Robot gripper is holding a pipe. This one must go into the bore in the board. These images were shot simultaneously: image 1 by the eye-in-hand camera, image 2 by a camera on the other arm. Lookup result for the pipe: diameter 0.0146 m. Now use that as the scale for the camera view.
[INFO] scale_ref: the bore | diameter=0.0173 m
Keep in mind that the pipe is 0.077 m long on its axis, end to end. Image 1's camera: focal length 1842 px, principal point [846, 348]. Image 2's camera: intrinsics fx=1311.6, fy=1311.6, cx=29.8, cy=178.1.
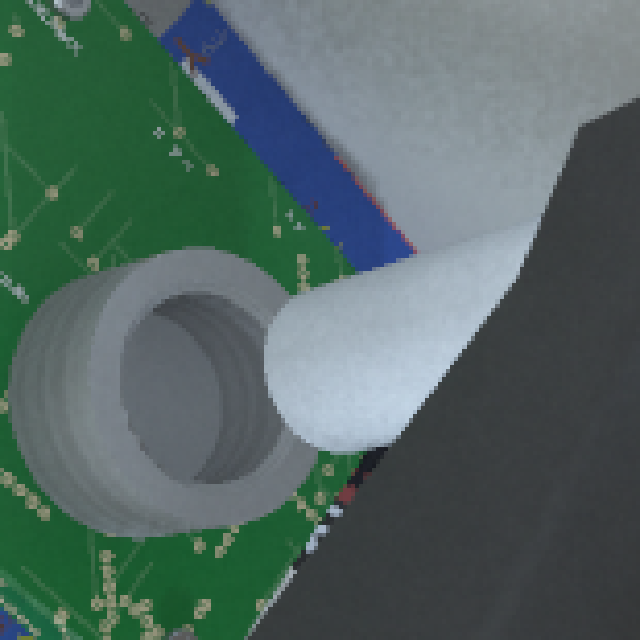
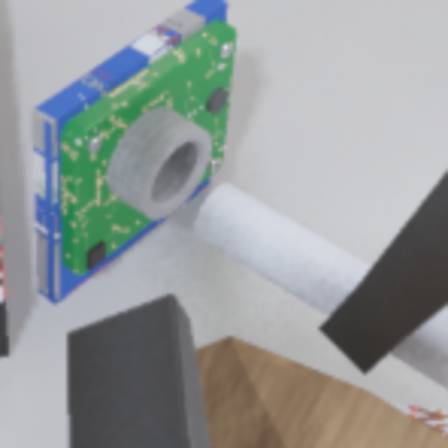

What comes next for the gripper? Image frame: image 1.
Tilt the pipe's tail end 2° down in the image, pivoting on its leading end. Shift the pipe 2 mm towards the camera. Then slide it straight in.
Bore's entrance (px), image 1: [216, 386]
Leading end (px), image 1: [336, 370]
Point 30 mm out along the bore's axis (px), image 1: [456, 333]
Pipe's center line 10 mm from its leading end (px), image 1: [413, 348]
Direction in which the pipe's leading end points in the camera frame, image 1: [-0.80, 0.19, 0.57]
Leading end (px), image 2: [213, 210]
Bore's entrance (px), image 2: [177, 174]
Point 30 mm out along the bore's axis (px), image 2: [276, 239]
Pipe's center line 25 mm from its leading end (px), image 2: [302, 263]
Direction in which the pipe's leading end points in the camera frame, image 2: [-0.73, -0.47, 0.49]
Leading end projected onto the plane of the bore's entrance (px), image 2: [171, 182]
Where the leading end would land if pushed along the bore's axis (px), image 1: [238, 391]
